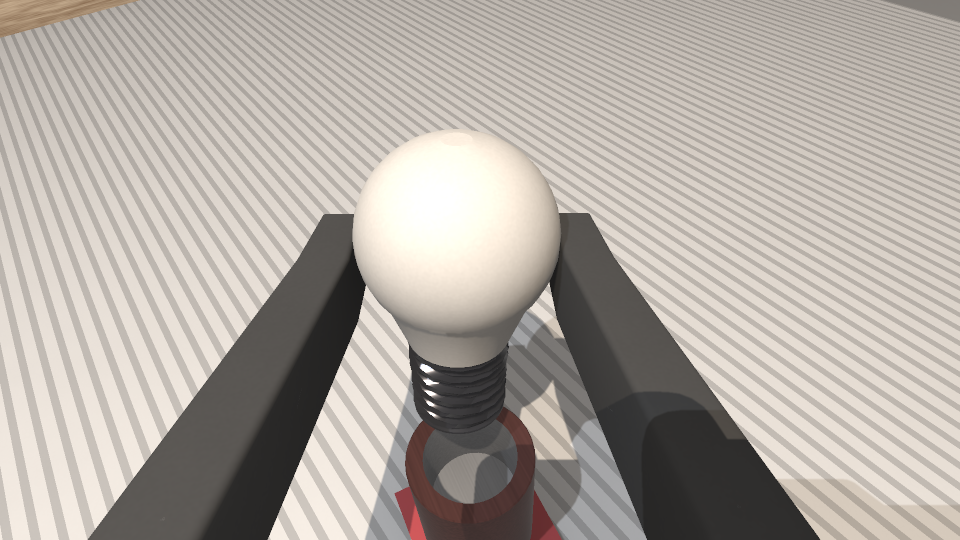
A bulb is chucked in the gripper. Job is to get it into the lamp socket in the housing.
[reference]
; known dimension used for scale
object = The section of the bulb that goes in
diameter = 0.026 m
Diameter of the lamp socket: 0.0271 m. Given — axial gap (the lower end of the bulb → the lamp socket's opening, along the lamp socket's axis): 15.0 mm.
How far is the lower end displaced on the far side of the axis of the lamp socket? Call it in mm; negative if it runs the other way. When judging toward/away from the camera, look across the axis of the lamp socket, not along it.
9.8
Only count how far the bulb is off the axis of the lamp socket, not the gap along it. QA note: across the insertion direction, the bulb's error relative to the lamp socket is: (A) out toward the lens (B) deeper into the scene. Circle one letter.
B
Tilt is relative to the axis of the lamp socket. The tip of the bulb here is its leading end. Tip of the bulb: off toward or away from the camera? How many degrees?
Toward, 9.1°
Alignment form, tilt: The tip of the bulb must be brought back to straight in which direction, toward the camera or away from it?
The tip must be brought back 9.1° away from the camera.
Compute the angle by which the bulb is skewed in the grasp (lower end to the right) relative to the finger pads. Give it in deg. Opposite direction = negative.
0.0
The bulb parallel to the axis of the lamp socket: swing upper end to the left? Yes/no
yes
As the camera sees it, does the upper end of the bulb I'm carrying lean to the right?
Yes
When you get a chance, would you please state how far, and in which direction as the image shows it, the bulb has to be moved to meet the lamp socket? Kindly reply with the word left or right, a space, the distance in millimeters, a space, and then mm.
right 0.9 mm
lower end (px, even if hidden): (459, 398)
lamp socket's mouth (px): (470, 455)
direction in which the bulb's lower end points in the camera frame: [-0.02, 0.81, 0.59]
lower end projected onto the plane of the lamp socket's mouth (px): (463, 425)
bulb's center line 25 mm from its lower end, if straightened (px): (452, 345)
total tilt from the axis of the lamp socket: 10.2°
